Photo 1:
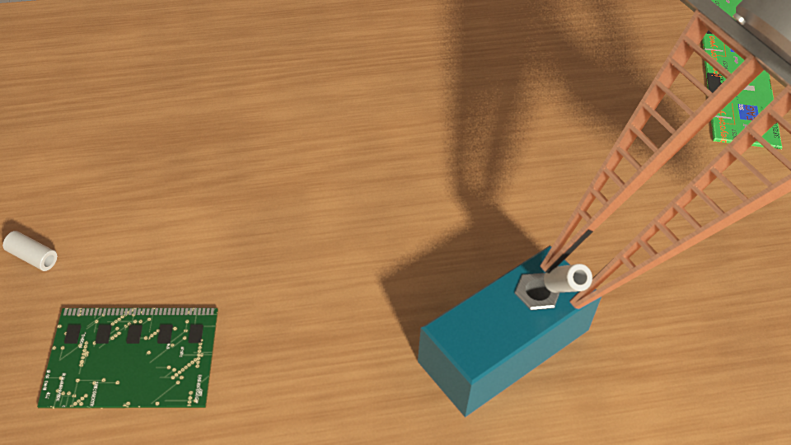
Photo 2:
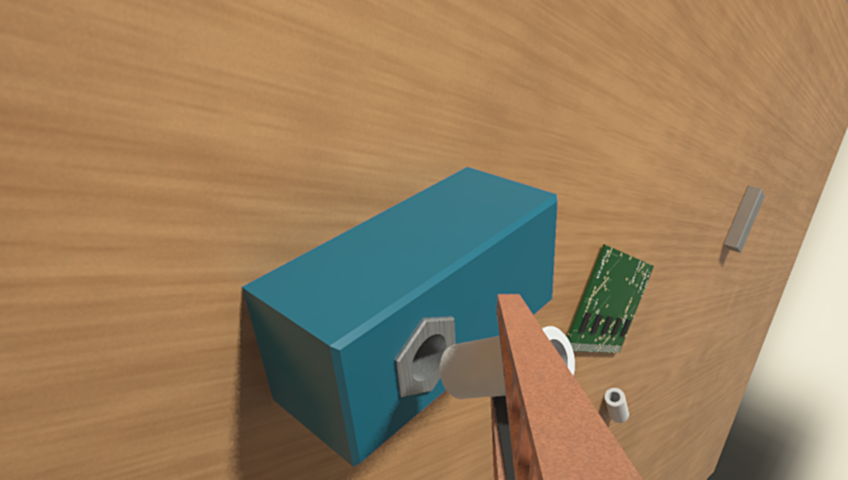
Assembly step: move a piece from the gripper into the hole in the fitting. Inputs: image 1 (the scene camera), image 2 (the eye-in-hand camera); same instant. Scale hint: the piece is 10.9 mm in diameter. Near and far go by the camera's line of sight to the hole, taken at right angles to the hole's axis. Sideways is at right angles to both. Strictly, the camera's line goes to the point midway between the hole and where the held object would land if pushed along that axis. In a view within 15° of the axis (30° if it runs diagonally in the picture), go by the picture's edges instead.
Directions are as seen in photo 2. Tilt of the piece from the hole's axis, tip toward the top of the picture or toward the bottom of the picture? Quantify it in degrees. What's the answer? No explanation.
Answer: 26° down

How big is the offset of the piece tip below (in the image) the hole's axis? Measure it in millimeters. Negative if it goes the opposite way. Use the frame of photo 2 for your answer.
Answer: -0.7

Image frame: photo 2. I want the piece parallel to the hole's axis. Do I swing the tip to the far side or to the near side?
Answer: near side

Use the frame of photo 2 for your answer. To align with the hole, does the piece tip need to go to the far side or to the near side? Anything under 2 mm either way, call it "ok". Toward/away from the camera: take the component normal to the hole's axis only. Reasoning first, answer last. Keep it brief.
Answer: Photo 2: tip at (459, 371), hole at (429, 357)
Photo 1: tip at (555, 279), hole at (538, 290)
Let g be the gap along the axis, d the offset away from photo 2's camera, and s the offset downward in photo 2
s ≈ -0.7 mm
In photo 2 it looks 6.7 mm out along the axis: 0.85 g + 0.53 d = 6.7
In photo 1 it looks 6.0 mm across the axis (right is positive): -1.0 d - 0.05 s = 6.0
Solving: g = 11.6 mm, d = -6.0 mm
Final answer: far side
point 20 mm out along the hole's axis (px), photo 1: (545, 264)
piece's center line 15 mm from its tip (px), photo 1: (570, 278)
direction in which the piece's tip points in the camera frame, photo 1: [-0.24, 0.10, 0.97]
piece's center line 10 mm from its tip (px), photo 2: (496, 366)
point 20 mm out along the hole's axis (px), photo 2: (502, 400)
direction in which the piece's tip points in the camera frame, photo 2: [-0.66, 0.26, 0.71]
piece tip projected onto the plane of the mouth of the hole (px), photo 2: (418, 346)
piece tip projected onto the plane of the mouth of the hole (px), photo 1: (551, 294)

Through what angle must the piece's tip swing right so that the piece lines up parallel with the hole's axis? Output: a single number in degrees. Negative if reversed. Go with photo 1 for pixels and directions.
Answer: 22

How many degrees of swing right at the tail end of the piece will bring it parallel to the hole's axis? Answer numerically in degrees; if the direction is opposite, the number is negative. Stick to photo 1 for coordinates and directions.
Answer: -22
